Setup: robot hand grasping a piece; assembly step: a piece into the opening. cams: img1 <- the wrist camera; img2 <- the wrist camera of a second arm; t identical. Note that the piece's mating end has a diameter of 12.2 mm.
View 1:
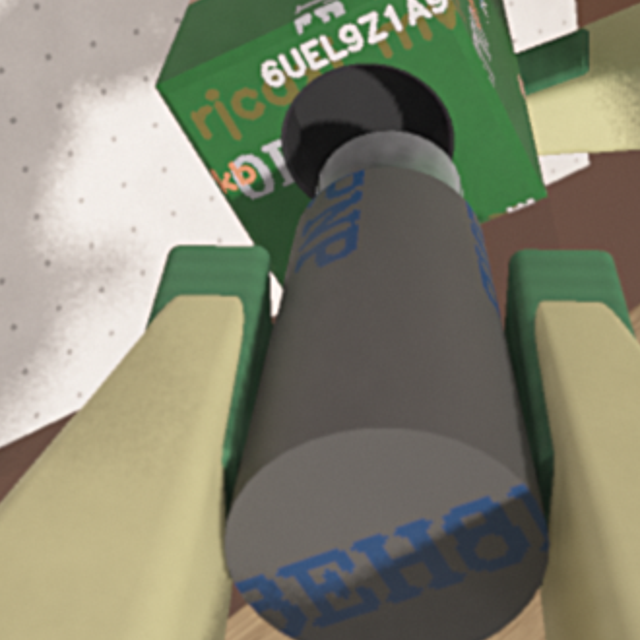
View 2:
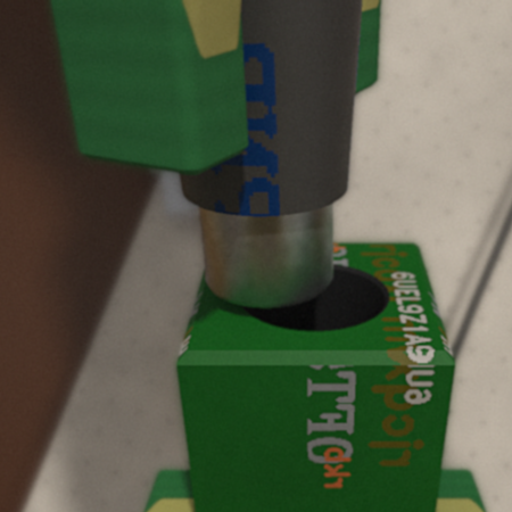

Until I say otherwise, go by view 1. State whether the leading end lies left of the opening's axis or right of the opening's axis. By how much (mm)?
Right, 1.9 mm
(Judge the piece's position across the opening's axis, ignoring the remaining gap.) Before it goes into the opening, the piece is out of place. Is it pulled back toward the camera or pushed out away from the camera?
Pushed out
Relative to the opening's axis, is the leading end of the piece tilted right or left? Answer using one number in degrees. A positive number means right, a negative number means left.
0
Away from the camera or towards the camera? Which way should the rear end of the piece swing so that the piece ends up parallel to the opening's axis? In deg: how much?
0°
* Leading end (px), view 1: [389, 192]
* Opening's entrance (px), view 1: [367, 143]
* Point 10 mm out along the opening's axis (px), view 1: [365, 202]
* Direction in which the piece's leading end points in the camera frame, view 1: [0.03, -0.49, 0.87]
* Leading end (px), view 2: [269, 279]
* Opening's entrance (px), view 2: [314, 294]
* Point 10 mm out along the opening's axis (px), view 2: [314, 192]
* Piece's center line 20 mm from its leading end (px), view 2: [259, 48]
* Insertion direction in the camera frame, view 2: [0.00, 0.81, 0.59]
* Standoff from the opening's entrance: 1.5 mm
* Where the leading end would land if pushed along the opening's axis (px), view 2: [270, 293]
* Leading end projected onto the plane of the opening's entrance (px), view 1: [389, 183]
